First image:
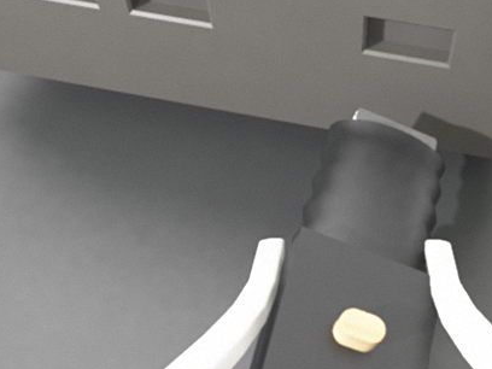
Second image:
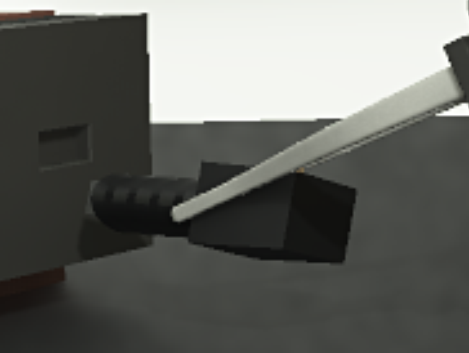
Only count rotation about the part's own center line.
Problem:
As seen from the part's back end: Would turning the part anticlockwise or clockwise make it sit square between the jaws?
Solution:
anticlockwise
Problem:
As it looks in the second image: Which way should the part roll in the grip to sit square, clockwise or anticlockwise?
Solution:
anticlockwise
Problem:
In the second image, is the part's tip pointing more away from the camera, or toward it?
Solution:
away
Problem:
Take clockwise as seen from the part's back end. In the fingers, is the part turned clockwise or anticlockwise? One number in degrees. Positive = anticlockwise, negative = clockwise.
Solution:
-19
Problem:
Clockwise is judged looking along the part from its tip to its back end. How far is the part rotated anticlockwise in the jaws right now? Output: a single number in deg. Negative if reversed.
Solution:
19
